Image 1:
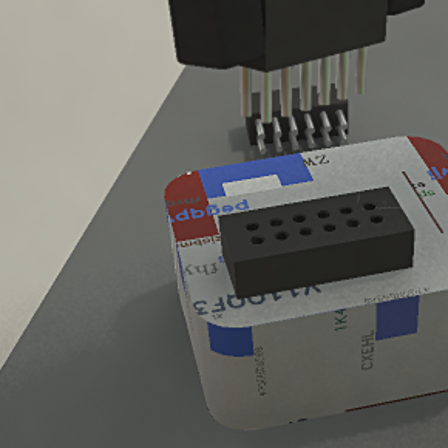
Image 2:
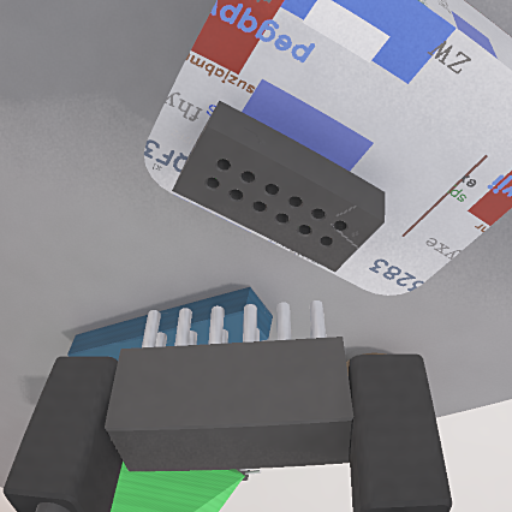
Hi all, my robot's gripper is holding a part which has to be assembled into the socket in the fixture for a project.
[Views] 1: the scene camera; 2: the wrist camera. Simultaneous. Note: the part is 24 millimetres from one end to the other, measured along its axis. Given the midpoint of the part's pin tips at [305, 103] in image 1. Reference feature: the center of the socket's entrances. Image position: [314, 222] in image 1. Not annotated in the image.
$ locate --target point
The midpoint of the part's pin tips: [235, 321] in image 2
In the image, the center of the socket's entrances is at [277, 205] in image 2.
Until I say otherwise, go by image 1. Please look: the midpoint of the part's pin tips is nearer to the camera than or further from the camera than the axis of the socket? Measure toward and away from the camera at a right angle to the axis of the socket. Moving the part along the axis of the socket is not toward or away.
nearer

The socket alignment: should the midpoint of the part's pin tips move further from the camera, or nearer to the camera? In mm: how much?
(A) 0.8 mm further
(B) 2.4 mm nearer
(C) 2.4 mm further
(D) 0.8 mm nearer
C

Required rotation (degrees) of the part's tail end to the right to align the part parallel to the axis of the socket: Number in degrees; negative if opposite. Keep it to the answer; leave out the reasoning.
-3.0

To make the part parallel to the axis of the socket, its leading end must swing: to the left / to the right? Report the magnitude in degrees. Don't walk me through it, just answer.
right, 3.0°

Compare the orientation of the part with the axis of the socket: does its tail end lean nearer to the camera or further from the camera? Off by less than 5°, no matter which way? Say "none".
further

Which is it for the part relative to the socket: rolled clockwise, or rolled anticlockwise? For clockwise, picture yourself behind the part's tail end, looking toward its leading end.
anticlockwise

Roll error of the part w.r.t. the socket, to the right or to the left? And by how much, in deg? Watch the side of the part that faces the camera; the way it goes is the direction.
right, 32.5°
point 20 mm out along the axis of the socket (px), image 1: [311, 135]
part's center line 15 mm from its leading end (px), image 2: [232, 397]
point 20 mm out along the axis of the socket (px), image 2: [259, 281]
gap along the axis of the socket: 28.1 mm
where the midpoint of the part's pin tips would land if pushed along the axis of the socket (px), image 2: [264, 208]
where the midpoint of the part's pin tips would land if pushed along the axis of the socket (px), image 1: [309, 229]

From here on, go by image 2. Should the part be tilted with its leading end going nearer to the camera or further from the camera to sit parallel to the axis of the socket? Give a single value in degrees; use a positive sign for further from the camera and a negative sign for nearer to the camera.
-7.7

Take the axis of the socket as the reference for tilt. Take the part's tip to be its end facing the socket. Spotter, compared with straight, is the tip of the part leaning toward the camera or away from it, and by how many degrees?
Away from the camera, 7.7°

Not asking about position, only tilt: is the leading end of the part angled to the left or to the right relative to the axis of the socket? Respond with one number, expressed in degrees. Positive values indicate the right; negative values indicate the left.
-8.1
